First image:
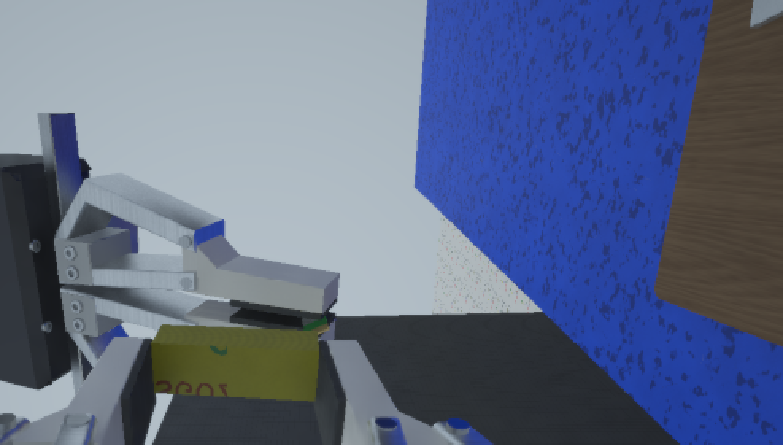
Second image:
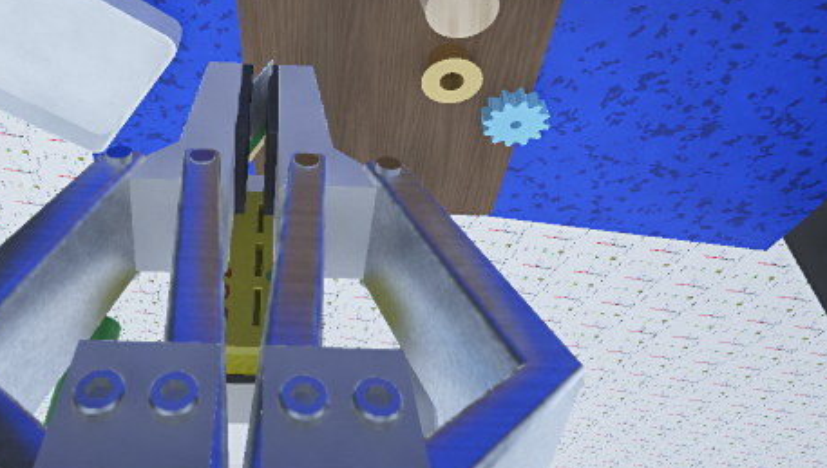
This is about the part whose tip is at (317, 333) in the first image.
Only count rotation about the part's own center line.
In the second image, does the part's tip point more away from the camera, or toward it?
away
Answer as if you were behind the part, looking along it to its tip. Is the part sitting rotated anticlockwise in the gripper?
no
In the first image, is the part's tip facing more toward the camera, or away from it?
toward
